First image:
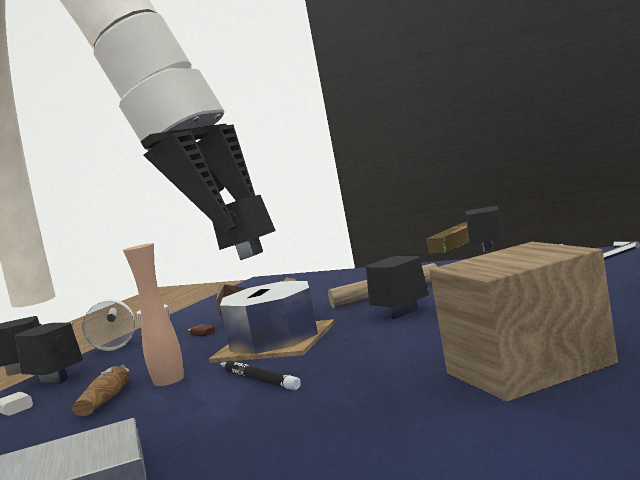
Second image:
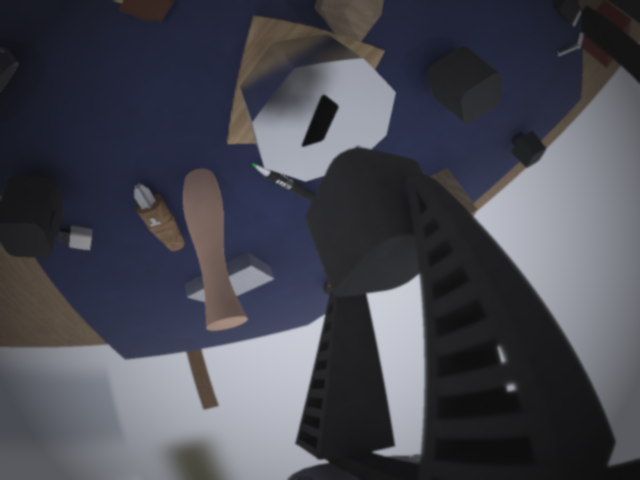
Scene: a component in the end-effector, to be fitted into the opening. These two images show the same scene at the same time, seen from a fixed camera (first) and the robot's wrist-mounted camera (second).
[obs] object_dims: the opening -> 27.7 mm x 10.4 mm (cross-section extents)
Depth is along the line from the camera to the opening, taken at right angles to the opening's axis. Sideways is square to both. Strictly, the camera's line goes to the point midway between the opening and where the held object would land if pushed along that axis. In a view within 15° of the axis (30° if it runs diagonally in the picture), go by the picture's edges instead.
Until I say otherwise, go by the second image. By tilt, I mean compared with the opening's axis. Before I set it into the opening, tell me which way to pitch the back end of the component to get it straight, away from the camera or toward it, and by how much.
Away from the camera by 8°
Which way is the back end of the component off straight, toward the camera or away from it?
Toward the camera, by 8°.
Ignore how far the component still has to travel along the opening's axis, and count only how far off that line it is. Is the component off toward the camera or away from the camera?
away from the camera
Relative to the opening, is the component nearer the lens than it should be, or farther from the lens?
Farther
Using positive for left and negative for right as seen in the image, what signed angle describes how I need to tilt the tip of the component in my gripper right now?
4°
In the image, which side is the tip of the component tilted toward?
Right
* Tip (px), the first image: (253, 255)
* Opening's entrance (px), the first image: (259, 293)
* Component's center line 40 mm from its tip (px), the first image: (235, 203)
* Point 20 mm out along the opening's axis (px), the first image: (254, 266)
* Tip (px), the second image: (352, 173)
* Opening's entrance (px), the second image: (321, 123)
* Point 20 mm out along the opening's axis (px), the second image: (340, 151)
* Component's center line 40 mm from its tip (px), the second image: (393, 266)
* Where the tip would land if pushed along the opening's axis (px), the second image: (323, 129)
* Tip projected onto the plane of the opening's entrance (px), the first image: (261, 293)
